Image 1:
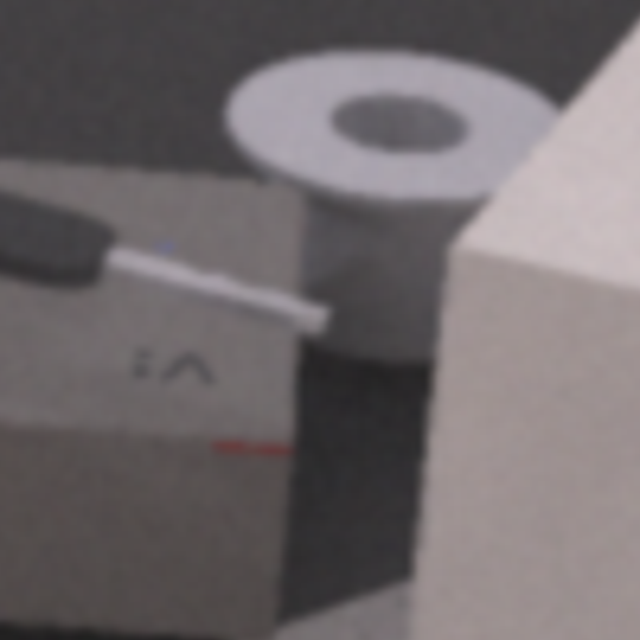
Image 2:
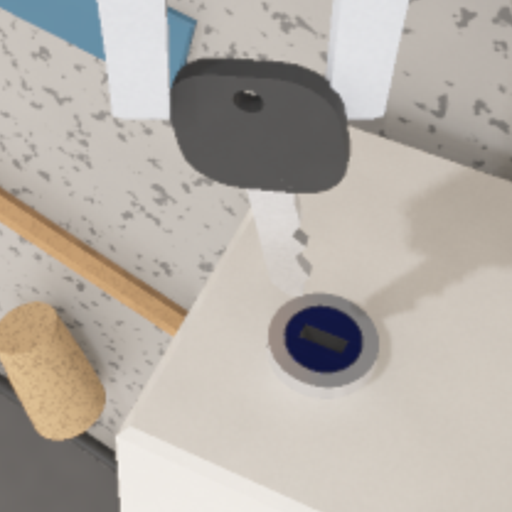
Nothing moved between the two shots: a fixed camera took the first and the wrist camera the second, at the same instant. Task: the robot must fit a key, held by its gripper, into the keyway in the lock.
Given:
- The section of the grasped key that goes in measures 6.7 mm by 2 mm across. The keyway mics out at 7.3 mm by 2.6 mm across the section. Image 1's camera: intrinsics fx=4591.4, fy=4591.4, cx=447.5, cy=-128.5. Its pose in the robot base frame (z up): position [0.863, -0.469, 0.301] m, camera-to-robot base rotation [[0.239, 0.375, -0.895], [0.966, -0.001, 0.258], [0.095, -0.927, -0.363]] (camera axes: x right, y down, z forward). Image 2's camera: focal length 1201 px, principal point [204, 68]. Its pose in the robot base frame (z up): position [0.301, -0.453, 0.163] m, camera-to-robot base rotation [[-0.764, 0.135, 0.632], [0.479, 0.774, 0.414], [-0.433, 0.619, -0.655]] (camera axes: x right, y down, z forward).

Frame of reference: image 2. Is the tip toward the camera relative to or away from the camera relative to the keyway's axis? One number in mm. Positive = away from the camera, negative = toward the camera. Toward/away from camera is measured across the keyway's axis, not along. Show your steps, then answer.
Image 2: tip at [296, 290], keyway at [323, 338]
Image 1: tip at [325, 321], keyway at [462, 371]
Let g be the gap along the axis, d the offset away from image 2's camera, and s the offset to the right in image 2
s ≈ -5.0 mm
In image 2 it looks 6.3 mm out along the axis: 0.56 g + 0.83 d + 0.02 s = 6.3
In image 1 it looks 16.6 mm out along the axis: 0.97 g - 0.06 d - 0.24 s = 16.6
Solving: g = 15.7 mm, d = -2.9 mm
Final answer: -2.9
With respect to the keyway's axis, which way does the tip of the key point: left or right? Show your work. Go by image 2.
Tip at [296, 290]
30 mm back along its center line: [267, 163]
If it were straight, that would be at [313, 155]
The difference has a component of 43.7 px left
At about 7.64 px/mm, that's 43.7 / 7.64 = 5.7 mm
Its rear end leans asin(5.7 / 30) = 11° that way, so its tip points right
Final answer: right
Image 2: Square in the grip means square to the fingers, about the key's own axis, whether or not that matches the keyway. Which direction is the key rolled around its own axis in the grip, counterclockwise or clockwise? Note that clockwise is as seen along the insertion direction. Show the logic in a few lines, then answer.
Across its tip, its midline runs from [290, 289] to [303, 291]
Square in the fingers, that would run from [290, 291] to [303, 289]
So it's rolled about 15° clockwise
Final answer: clockwise
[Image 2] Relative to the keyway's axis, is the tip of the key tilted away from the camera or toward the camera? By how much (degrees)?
4° away
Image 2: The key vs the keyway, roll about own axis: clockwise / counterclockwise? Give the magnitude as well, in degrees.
10° counterclockwise
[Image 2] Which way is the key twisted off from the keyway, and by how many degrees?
Counterclockwise, 10°
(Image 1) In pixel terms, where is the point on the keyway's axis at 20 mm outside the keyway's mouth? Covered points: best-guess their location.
[300, 331]
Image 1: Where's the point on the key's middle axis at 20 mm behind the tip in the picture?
[158, 275]
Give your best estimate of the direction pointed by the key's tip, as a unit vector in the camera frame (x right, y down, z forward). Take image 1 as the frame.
[0.96, 0.25, -0.08]
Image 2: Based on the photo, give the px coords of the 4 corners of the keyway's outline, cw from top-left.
[305, 323], [347, 341], [341, 353], [299, 336]
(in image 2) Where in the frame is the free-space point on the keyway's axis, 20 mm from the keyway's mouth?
[335, 262]
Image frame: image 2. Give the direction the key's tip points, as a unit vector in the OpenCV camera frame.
[0.18, 0.69, 0.70]
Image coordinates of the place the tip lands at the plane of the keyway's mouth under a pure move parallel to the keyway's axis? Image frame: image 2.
[289, 349]
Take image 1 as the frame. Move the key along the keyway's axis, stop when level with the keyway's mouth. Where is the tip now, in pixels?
[454, 353]
